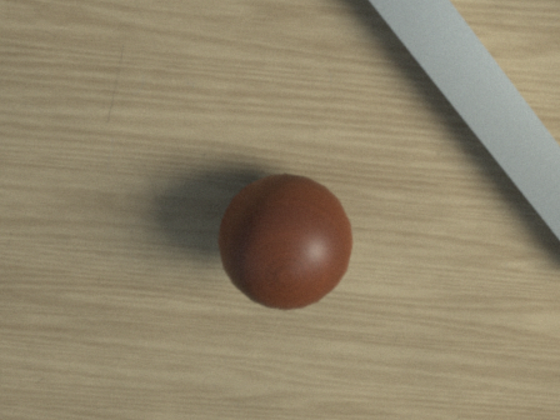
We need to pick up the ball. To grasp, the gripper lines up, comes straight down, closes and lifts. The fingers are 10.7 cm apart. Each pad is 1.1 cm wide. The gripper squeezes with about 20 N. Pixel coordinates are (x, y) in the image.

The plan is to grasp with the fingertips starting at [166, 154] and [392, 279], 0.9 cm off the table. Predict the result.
It's held firmly, and lifts cleanly.
